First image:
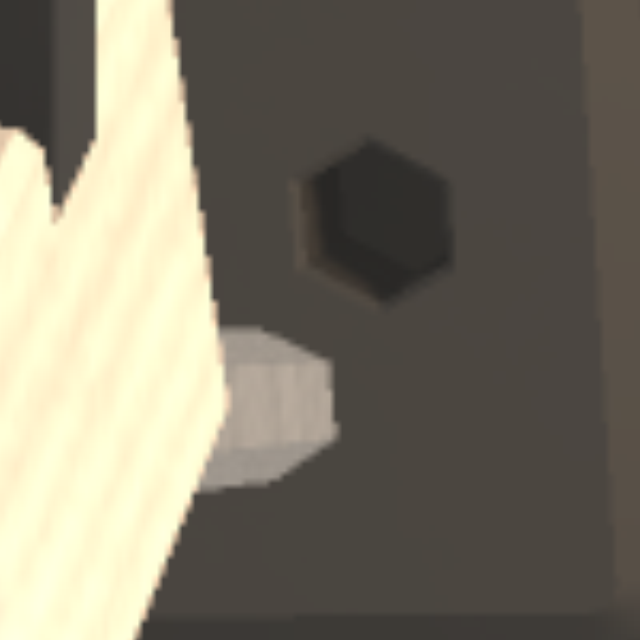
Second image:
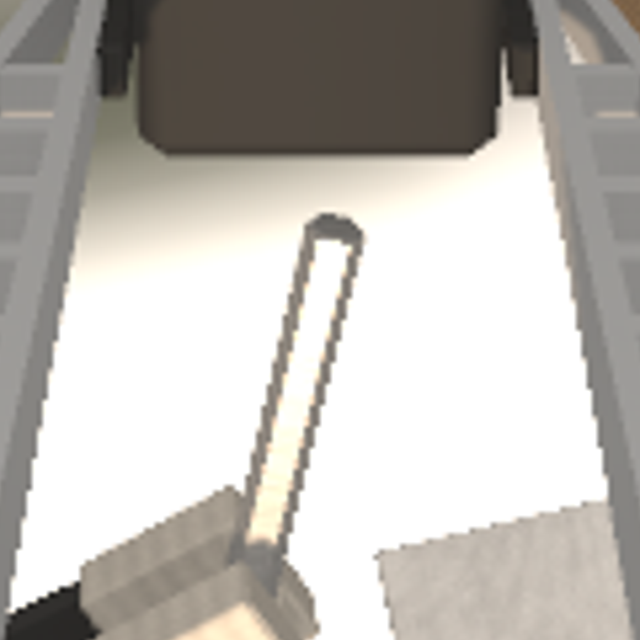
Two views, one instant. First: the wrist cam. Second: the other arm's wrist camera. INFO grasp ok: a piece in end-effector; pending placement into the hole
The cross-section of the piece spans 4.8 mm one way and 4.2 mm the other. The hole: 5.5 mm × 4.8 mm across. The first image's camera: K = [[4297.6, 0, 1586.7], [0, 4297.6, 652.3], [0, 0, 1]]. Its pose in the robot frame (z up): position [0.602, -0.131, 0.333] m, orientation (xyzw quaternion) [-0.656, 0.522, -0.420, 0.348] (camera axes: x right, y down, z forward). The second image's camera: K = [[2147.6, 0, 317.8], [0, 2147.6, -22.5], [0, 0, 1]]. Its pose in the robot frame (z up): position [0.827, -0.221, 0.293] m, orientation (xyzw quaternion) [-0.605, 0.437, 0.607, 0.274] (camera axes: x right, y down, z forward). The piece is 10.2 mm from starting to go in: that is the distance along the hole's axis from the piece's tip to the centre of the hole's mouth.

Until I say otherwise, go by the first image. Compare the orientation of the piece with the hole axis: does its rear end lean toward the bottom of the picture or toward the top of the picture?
up
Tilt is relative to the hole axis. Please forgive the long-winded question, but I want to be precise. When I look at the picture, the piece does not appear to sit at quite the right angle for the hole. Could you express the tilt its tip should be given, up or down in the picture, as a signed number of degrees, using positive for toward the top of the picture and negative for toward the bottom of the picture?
+12°
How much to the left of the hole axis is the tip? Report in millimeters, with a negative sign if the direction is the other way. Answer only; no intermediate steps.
1.3
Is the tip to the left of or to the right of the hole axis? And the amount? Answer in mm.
left, 1.3 mm
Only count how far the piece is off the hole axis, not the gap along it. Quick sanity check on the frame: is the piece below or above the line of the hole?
Below
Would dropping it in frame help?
No
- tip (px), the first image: (269, 404)
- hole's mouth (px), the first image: (372, 225)
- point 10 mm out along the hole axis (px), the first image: (301, 284)
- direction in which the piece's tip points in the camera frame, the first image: [-0.01, -0.08, 1.00]
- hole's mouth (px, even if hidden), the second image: (286, 114)
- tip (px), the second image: (336, 226)
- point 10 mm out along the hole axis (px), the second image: (287, 231)
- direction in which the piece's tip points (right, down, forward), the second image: [0.20, -0.90, -0.39]
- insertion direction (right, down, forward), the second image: [0.00, -0.93, -0.36]
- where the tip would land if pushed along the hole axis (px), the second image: (337, 107)
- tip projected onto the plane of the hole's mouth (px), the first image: (343, 337)
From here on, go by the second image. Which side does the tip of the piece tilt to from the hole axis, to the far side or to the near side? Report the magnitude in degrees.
near side, 2 deg
